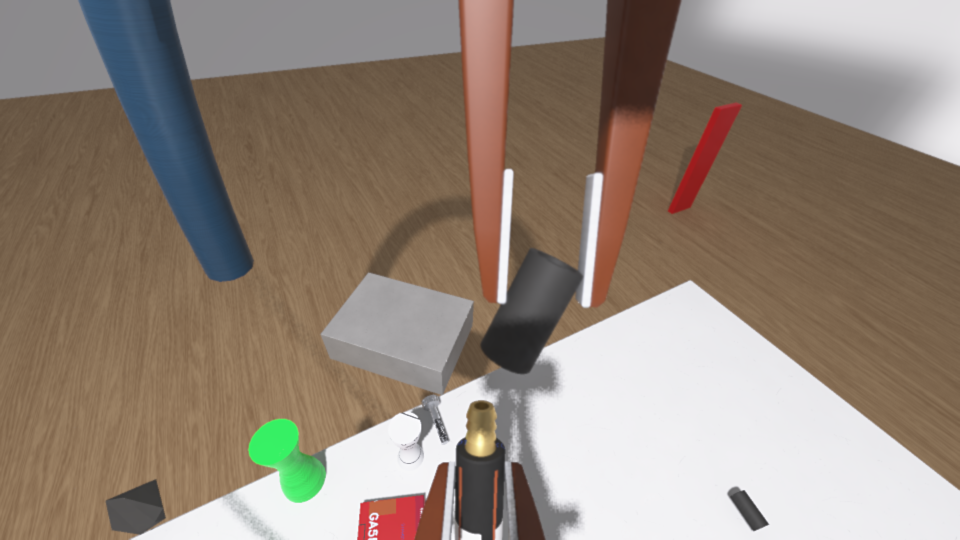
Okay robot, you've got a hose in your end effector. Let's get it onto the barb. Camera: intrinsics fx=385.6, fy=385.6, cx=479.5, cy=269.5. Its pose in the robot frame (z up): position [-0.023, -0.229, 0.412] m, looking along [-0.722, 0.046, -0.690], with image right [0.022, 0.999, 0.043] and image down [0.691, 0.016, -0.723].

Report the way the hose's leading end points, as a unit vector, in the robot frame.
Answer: [0.44, -0.41, -0.80]
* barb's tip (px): (481,405)
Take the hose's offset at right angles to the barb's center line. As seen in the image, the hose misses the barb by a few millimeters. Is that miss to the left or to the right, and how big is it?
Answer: To the right, 6.8 mm
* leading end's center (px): (505,357)
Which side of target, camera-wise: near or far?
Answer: Near.
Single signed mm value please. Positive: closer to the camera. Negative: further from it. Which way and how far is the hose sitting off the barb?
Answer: 22.2
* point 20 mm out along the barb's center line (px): (482,350)
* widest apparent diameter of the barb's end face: 24 px
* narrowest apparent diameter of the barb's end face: 12 px
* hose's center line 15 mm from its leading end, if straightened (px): (507,304)
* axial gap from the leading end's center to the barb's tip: 26.7 mm
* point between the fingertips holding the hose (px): (541,301)
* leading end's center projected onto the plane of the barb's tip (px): (502,445)
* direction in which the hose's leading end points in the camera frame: [-0.43, 0.87, 0.22]
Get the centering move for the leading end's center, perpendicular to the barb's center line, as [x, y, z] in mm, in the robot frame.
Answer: [-18.6, -4.9, -13.0]
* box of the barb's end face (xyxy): [469, 400, 493, 412]
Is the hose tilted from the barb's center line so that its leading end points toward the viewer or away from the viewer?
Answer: away
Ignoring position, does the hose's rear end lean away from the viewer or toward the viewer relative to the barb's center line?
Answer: toward
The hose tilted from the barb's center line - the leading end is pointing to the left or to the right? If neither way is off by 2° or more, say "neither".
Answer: left
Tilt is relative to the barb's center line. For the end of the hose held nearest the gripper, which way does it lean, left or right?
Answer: right
